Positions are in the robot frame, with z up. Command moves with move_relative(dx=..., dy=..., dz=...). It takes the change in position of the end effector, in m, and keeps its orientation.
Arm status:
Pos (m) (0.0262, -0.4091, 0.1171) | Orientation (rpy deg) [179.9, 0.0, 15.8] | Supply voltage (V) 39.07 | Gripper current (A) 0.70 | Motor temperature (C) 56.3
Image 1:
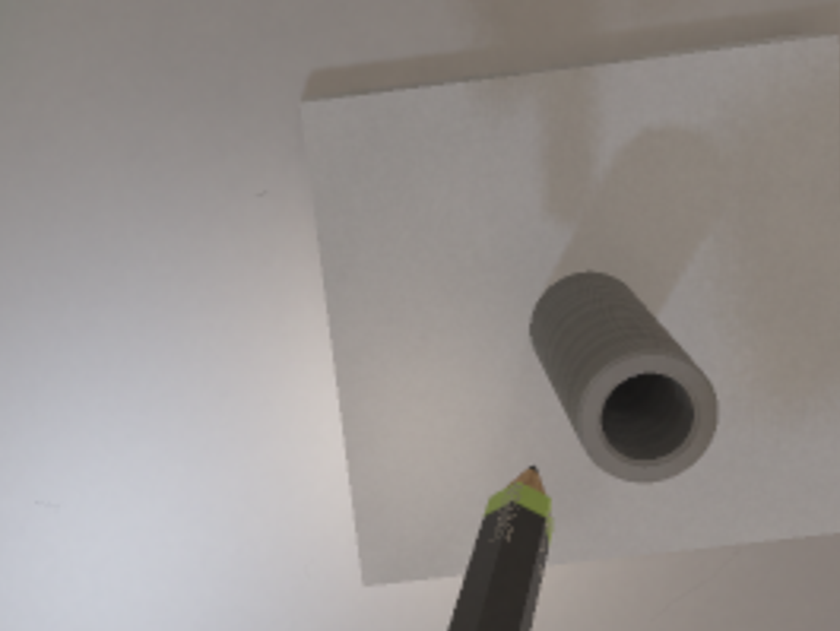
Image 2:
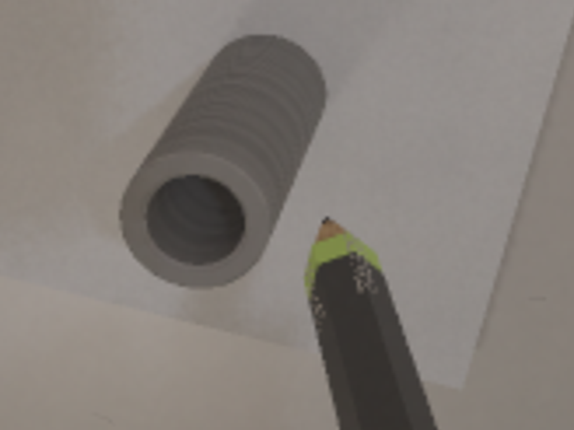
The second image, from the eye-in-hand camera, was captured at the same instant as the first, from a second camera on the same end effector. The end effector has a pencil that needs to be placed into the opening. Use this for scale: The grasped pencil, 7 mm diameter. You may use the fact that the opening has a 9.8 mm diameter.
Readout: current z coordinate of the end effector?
0.1171
